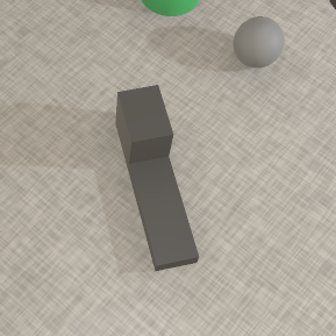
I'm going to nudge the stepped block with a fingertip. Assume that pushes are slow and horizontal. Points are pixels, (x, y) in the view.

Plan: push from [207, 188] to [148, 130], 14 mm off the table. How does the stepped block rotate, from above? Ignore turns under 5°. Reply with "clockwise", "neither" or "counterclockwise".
counterclockwise
